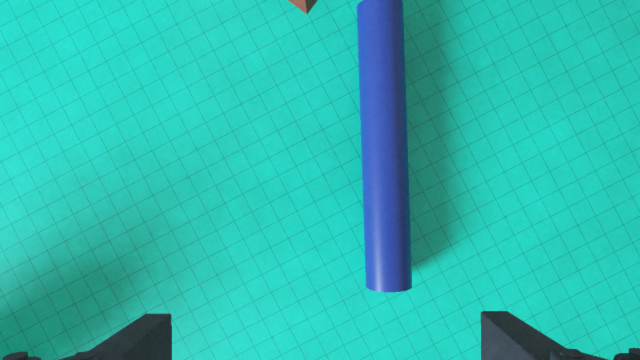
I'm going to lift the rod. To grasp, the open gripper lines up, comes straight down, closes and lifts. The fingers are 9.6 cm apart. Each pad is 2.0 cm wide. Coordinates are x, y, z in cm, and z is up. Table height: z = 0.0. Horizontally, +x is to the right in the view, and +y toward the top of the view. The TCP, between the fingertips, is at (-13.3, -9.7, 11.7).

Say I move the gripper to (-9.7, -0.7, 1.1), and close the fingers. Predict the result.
It's held firmly, and lifts cleanly.

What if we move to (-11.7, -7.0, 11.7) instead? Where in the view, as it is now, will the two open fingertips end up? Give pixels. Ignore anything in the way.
(221, 258) and (531, 256)

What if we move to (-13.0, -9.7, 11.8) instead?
(178, 346) and (490, 344)
